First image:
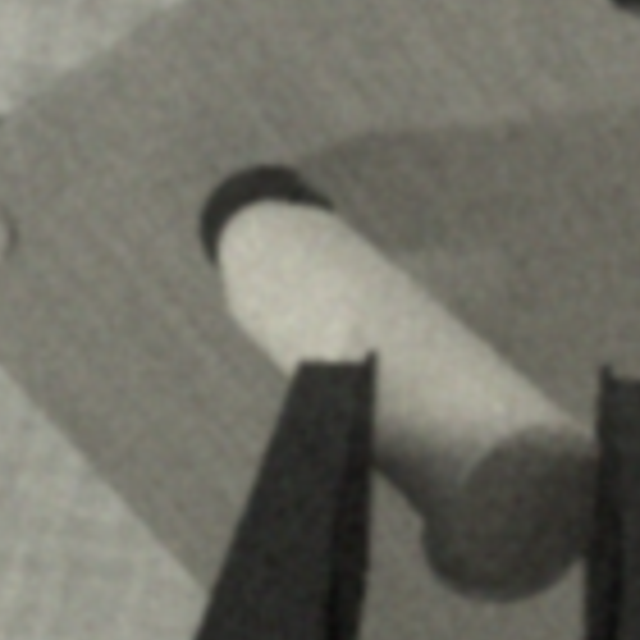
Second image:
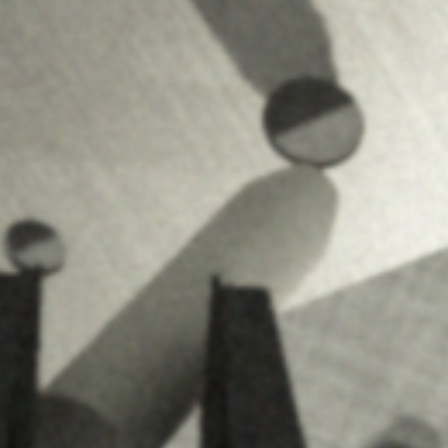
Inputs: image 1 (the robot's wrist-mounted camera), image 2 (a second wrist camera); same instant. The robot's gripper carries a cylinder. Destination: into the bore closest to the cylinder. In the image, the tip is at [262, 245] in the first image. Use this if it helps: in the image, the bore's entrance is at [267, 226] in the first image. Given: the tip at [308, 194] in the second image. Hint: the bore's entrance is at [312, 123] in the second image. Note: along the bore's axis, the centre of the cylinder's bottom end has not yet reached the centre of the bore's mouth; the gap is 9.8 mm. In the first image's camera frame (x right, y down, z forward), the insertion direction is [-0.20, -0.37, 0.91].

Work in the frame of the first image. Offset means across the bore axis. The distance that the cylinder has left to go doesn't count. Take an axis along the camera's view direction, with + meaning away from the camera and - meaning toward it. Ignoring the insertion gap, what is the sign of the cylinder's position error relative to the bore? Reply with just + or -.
-
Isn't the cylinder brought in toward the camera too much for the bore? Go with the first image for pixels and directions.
Yes
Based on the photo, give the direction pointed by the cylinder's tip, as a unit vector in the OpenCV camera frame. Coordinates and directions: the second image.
[0.49, -0.41, 0.77]
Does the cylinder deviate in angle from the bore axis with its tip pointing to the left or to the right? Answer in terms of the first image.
Left
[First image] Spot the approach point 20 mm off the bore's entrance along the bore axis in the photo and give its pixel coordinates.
[289, 341]
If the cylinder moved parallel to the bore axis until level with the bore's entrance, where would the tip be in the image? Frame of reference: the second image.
[320, 150]
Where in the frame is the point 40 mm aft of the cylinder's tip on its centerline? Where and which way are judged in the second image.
[107, 415]
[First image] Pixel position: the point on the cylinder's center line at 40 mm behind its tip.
[497, 470]
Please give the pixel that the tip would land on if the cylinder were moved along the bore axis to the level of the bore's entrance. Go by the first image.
[253, 193]
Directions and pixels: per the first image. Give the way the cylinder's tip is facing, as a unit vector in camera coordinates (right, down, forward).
[-0.48, -0.29, 0.83]
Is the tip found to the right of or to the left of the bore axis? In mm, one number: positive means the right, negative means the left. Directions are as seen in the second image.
1.6
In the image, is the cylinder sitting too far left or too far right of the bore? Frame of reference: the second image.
Right
